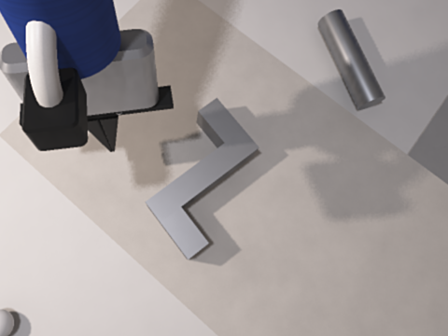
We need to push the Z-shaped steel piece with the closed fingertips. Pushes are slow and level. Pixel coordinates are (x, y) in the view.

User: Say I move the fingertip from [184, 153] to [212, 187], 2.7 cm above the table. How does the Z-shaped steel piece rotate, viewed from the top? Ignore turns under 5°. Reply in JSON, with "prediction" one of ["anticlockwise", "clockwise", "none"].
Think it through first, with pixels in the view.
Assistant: In the view, it goes mostly down.
The center of mass is at [202, 177].
The push's line passes through the center of mass.
Pushing down, through the center of mass, slides it with almost no turn.
Answer: {"prediction": "none"}
